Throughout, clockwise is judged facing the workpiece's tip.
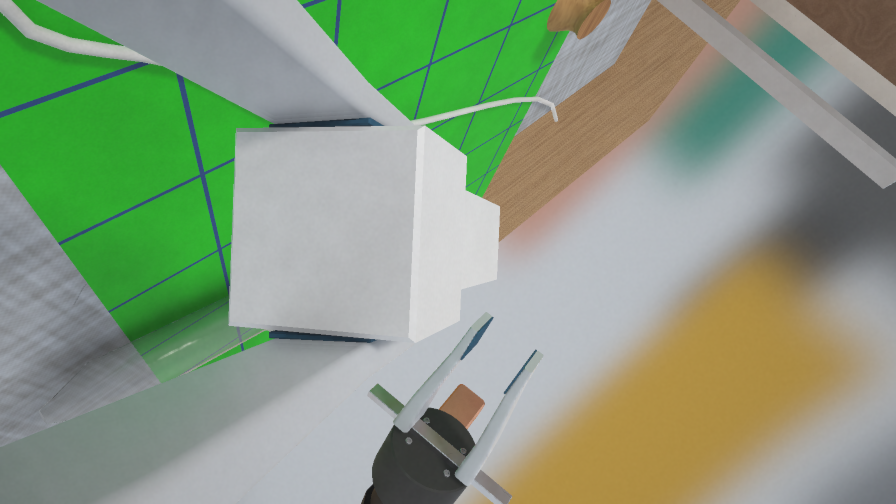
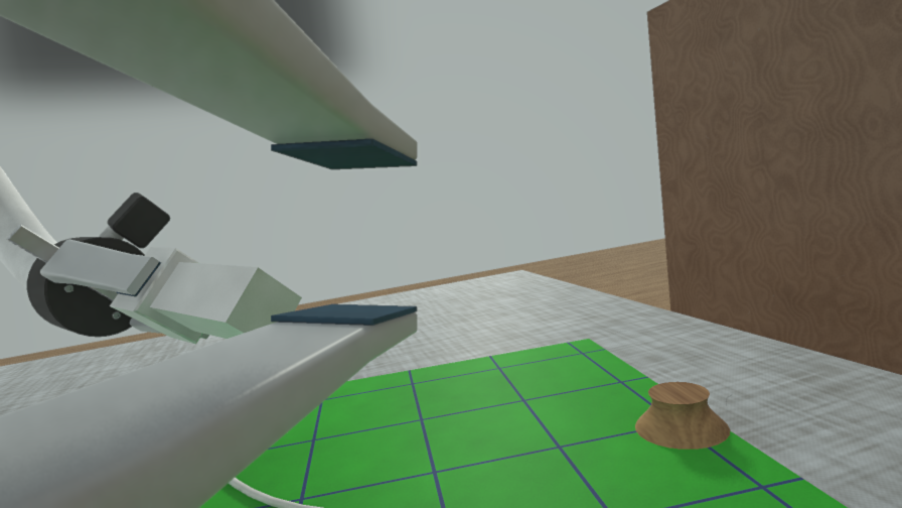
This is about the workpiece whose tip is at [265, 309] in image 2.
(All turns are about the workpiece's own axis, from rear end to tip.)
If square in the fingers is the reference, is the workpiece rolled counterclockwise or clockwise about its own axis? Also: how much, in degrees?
counterclockwise, 3 degrees
